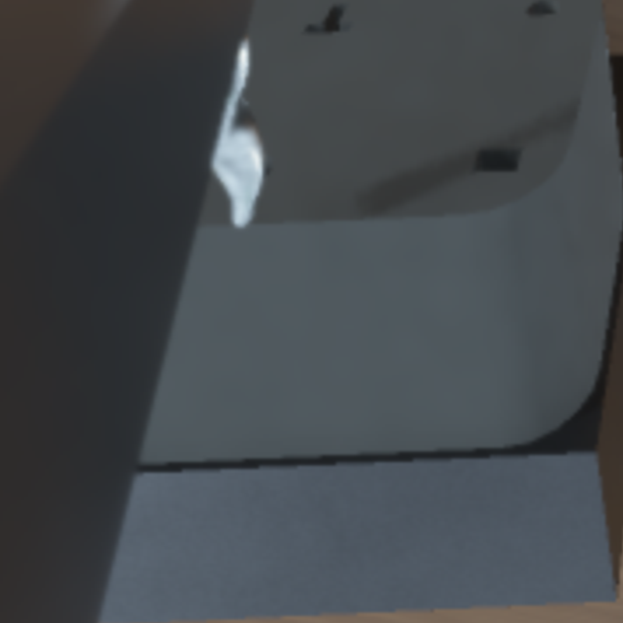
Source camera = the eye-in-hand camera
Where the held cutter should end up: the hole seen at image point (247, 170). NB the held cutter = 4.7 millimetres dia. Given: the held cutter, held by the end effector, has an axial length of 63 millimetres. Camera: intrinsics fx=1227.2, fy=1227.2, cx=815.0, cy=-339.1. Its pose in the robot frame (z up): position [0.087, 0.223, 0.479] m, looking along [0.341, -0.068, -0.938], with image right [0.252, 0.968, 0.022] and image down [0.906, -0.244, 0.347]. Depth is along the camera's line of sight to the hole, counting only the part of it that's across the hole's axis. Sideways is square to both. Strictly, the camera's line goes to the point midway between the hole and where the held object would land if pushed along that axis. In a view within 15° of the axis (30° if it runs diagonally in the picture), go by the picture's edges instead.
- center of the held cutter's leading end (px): [244, 210]
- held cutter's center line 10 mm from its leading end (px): [231, 120]
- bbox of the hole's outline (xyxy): [222, 154, 272, 188]
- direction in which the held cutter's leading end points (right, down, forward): [0.00, 0.97, 0.26]
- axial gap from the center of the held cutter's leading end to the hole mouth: 4.9 mm
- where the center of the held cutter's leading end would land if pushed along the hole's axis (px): [254, 249]
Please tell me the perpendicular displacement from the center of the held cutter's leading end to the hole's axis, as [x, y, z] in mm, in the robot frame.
[-1.1, -5.0, -10.8]
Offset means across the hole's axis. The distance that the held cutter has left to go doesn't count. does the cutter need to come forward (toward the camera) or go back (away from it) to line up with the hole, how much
back, 11.9 mm
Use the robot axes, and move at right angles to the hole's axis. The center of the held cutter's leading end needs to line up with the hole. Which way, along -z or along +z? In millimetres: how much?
10.8 mm -z
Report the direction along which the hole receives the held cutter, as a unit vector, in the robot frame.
[0.98, -0.22, 0.00]
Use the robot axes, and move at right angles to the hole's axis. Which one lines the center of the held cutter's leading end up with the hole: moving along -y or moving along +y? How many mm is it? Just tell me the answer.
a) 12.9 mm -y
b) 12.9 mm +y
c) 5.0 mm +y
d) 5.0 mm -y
d
